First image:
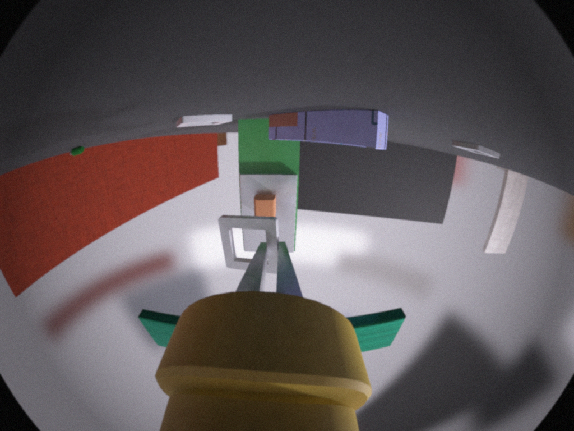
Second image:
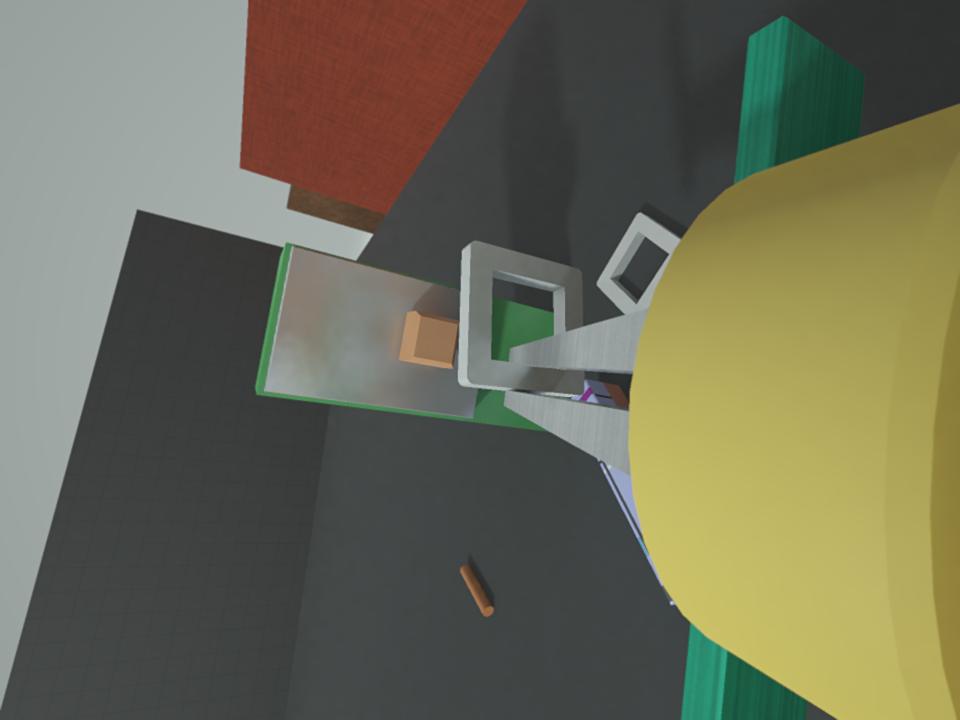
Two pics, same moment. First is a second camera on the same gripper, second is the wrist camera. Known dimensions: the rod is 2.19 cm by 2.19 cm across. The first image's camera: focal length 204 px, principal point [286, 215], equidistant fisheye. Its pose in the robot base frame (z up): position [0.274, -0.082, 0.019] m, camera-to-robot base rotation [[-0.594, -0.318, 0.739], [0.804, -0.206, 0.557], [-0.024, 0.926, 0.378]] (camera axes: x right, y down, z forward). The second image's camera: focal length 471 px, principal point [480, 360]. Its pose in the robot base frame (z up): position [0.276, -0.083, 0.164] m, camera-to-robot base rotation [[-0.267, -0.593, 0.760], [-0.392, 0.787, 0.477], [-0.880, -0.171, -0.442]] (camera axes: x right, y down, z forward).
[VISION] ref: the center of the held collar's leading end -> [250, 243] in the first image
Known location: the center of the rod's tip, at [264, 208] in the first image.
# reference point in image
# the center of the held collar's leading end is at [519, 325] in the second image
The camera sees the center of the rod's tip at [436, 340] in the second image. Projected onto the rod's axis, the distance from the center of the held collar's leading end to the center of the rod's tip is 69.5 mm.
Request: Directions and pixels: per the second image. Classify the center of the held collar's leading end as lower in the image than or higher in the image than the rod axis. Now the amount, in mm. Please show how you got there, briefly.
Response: Leading end at [519, 325], rod at [436, 340]
Gap along the axis ≈ 69.5 mm
Pushed straight on, it lands at [437, 331]
Its miss has a component of 8.5 px toward the top of the picture
Scale that way ≈ 2.29 px/mm
Offset = 8.5 / 2.29 = 3.7 mm
Final answer: 3.7 mm higher
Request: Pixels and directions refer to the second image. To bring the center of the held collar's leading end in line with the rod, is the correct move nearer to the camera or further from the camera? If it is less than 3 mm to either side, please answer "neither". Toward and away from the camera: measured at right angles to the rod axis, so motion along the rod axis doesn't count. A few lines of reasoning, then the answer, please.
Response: The second image: leading end at [519, 325], rod at [436, 340]
The first image: leading end at [250, 243], rod at [264, 208]
Let g be the gap along the axis, d the offset away from the second image's camera, and s the offset downward in the second image
s ≈ -3.7 mm
In the second image it looks 25.5 mm out along the axis: 0.36 g + 0.93 d + 0.02 s = 25.5
In the first image it looks 26.1 mm out along the axis: 0.36 g - 0.82 d - 0.45 s = 26.1
Solving: g = 69.4 mm, d = 0.7 mm
Final answer: neither
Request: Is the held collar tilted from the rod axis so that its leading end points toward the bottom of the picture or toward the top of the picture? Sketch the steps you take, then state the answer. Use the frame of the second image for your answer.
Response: Leading end at [519, 325]
10 mm back along its center line: [539, 317]
If it were straight, that would be at [537, 323]
The difference has a component of 6.3 px toward the top of the picture
At about 3.49 px/mm, that's 6.3 / 3.49 = 1.8 mm
Its back end leans asin(1.8 / 10) = 10° that way, so its leading end points toward the bottom of the picture
Final answer: Down
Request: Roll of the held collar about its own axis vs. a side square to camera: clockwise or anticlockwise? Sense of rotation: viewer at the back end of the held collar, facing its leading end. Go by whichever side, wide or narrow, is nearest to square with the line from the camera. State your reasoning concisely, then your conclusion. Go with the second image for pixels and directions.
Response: Across its leading end, its midline runs from [519, 392] to [519, 261]
Square to the camera, that would run from [543, 387] to [494, 261]
So it's rolled about 26° clockwise
Final answer: Clockwise
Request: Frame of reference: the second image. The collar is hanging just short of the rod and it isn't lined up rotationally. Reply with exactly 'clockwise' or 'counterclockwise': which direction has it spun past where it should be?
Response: counterclockwise
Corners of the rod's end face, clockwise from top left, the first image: [255, 200], [273, 200], [273, 216], [256, 216]
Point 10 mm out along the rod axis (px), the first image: [263, 212]
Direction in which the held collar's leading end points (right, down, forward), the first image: [0.18, -0.34, 0.92]
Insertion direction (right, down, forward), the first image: [-0.01, -0.38, 0.93]
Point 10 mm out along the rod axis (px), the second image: [445, 339]
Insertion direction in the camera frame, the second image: [-0.45, -0.02, 0.90]
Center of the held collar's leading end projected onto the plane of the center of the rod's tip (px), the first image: [260, 208]
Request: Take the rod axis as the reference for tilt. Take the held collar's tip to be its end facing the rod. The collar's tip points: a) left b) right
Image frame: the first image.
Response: b
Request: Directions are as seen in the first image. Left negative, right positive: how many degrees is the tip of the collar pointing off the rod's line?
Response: 11°
